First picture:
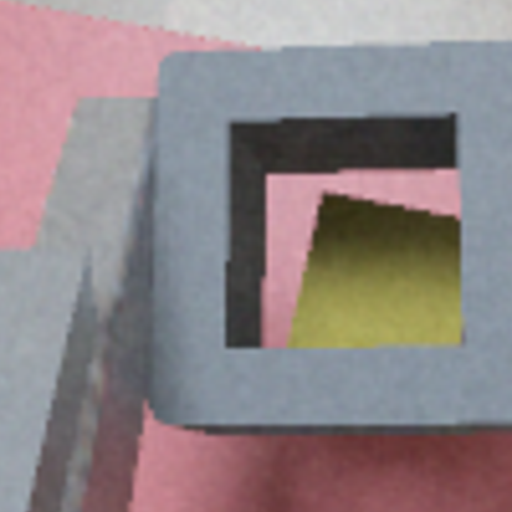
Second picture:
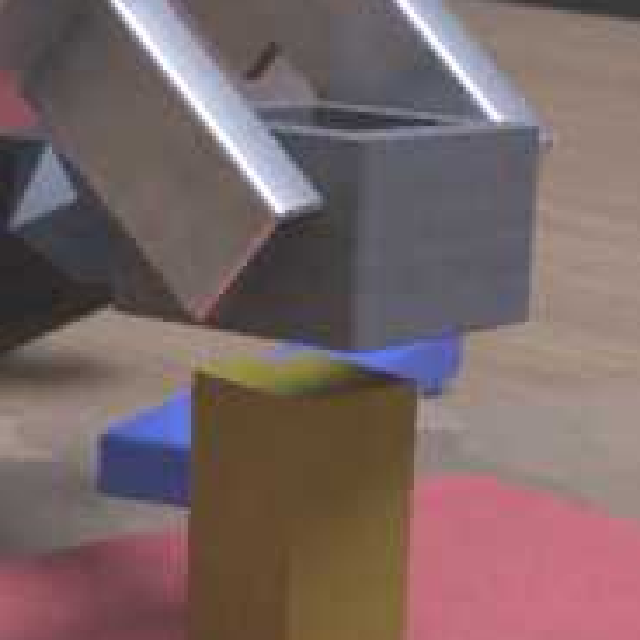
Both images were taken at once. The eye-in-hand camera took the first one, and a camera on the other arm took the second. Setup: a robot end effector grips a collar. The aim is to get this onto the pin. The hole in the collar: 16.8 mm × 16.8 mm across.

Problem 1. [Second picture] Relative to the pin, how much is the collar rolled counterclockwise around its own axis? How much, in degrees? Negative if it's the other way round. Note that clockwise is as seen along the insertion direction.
12.2
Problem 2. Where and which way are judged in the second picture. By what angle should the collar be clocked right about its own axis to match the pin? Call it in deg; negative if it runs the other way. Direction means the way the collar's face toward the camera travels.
-12.2
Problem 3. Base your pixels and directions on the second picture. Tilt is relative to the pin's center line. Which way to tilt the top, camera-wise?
Toward the camera.
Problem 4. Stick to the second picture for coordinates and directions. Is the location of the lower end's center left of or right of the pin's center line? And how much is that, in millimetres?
right, 1 mm
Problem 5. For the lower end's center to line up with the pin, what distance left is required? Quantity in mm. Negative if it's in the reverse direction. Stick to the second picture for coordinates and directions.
1
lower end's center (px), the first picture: [364, 269]
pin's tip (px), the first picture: [385, 285]
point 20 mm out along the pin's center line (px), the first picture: [377, 239]
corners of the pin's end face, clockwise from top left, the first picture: [321, 190], [483, 221], [451, 383], [286, 349]
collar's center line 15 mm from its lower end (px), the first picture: [346, 237]
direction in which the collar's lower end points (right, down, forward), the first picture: [0.10, 0.27, 0.96]
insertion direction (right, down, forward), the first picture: [0.05, 0.29, 0.95]
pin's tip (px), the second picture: [305, 374]
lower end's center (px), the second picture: [322, 316]
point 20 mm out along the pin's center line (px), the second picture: [313, 155]
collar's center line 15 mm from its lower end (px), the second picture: [330, 150]
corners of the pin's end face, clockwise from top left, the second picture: [192, 368], [313, 350], [418, 381], [295, 401]
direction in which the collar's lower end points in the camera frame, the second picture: [-0.05, 0.97, 0.23]
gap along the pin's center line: 5 mm
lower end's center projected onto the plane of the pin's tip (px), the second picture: [320, 372]
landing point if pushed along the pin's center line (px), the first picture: [366, 280]
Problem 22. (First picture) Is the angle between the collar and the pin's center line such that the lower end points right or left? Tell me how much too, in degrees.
right, 2.5°
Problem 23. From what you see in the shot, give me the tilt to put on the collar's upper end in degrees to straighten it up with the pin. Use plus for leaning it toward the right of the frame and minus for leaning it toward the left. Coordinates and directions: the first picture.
2.5°
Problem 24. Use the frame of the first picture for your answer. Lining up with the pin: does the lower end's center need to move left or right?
right
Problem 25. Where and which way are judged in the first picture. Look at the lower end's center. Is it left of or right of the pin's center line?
left
